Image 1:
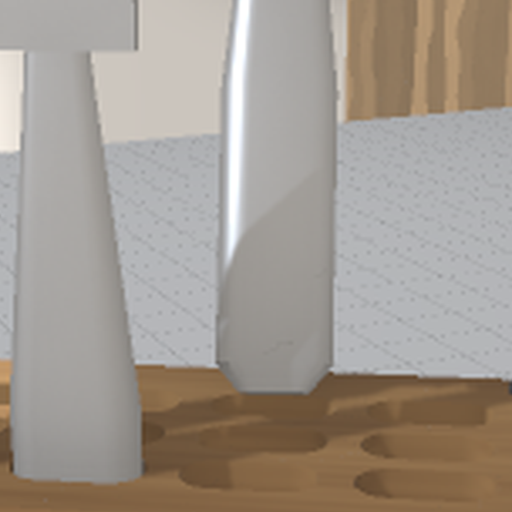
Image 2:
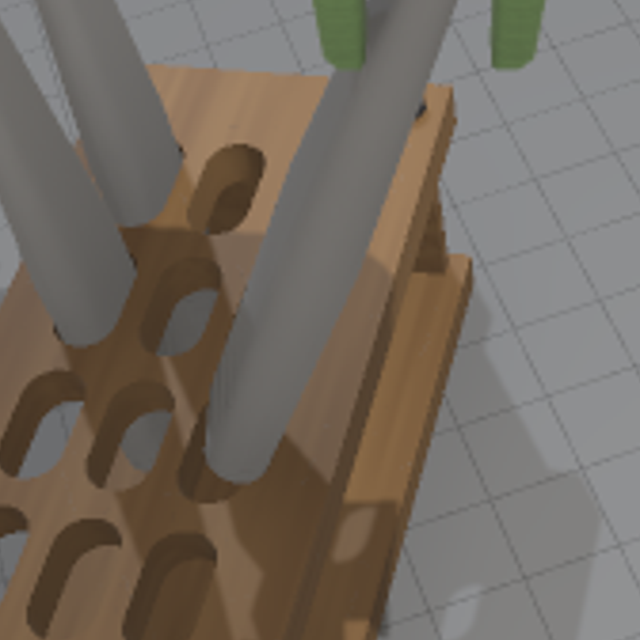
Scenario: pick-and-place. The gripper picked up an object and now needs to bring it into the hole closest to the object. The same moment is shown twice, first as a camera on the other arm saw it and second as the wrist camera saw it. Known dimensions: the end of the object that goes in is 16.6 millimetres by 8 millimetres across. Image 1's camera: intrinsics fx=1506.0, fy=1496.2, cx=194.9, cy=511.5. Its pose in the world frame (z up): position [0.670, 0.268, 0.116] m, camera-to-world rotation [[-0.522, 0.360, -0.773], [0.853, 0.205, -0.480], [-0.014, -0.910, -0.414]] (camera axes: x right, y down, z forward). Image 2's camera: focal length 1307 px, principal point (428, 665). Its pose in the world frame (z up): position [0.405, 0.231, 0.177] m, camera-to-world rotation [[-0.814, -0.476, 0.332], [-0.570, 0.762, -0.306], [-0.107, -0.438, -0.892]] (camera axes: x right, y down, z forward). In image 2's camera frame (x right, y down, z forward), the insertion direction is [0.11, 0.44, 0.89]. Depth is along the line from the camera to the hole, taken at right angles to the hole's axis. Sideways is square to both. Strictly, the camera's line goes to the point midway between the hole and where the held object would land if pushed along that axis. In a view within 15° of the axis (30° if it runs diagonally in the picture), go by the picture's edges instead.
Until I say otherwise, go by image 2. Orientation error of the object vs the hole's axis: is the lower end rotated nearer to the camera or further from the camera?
Further
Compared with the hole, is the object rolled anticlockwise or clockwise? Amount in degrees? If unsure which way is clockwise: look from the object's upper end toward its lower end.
12 degrees anticlockwise
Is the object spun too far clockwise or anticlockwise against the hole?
anticlockwise
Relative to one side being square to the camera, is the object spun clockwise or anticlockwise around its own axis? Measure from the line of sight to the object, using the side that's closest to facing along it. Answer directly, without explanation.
Anticlockwise
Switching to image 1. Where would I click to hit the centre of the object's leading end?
(273, 393)
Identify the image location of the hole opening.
(272, 406)
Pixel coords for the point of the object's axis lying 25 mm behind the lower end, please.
(277, 218)
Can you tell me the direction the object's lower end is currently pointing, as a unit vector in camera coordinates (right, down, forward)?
[-0.02, 1.00, -0.03]
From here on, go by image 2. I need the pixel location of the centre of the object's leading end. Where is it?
(232, 441)
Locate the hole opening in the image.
(221, 446)
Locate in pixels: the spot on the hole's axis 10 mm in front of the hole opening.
(201, 398)
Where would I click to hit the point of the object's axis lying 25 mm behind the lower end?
(279, 327)
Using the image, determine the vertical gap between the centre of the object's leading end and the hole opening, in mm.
1
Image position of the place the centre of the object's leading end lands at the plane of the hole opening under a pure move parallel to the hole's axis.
(235, 447)
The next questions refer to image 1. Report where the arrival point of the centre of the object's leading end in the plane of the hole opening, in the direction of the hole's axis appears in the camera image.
(273, 401)
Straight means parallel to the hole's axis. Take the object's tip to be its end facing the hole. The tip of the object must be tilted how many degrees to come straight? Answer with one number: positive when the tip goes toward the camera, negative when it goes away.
-26°
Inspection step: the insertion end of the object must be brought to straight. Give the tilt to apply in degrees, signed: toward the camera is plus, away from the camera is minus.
-26°
